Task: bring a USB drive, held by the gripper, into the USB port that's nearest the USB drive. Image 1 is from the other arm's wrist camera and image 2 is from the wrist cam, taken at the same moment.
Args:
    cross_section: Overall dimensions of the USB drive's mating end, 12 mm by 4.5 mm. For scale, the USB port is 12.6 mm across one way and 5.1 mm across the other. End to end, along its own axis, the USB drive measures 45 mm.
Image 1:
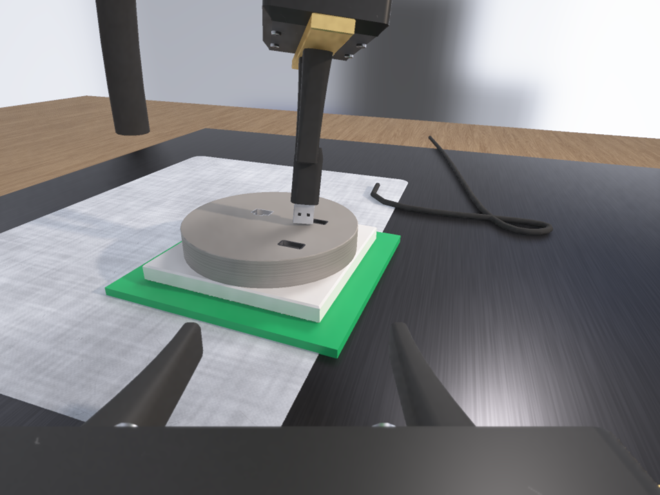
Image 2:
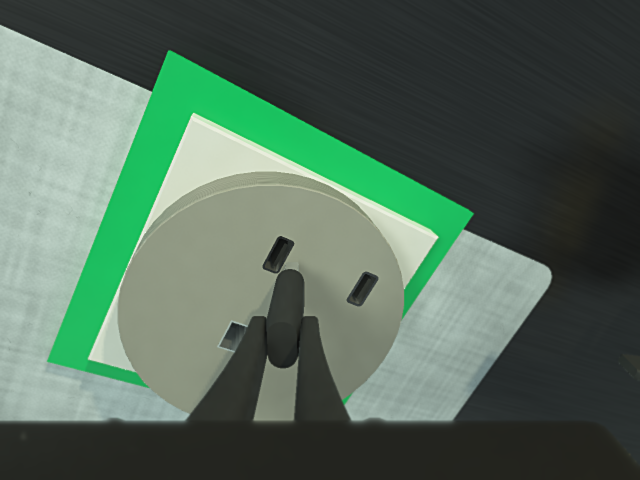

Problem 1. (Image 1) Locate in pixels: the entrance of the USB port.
(316, 221)
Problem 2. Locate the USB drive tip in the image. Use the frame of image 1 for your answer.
(302, 223)
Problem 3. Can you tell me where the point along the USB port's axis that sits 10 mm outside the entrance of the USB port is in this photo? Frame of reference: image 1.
(316, 206)
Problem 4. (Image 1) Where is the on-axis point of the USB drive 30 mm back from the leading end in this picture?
(307, 173)
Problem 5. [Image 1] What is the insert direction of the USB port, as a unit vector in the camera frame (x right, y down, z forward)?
[-0.03, 0.90, 0.44]
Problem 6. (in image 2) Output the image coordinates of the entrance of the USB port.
(278, 255)
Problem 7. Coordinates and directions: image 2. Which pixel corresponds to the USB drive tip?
(292, 277)
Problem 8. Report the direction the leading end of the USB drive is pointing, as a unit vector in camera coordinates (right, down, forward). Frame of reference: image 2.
[0.00, -0.31, 0.95]
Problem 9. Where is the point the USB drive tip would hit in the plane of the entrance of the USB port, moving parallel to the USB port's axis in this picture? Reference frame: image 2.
(292, 276)
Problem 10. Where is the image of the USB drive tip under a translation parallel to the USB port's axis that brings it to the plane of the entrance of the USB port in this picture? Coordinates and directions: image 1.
(302, 224)
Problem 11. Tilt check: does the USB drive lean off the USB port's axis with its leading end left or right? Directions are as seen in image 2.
Right
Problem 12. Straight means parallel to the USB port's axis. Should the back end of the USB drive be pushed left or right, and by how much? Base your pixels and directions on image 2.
Right, 9°
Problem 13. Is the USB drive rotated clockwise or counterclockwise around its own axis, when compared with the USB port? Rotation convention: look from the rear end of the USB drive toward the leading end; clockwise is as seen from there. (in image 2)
Counterclockwise
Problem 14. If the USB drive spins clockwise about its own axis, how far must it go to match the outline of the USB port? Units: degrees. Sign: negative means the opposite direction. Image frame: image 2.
28
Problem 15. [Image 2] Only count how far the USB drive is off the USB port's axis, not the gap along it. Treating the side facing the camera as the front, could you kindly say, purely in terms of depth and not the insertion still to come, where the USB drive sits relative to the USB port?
Behind it
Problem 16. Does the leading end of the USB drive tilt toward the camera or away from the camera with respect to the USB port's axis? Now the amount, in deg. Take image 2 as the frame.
Away, 8 degrees
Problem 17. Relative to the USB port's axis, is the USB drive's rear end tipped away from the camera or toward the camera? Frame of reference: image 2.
Toward
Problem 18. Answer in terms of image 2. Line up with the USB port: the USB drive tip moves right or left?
Left
